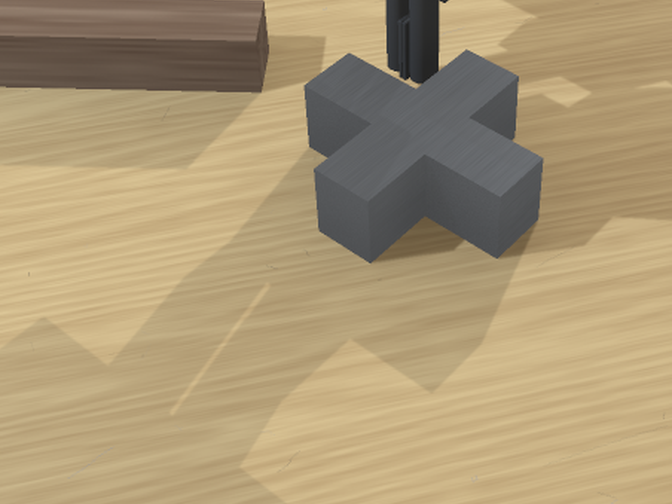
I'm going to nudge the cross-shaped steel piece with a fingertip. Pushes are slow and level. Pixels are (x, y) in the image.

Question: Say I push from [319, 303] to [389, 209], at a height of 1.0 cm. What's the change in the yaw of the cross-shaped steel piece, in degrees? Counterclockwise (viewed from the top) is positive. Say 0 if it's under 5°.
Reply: 0
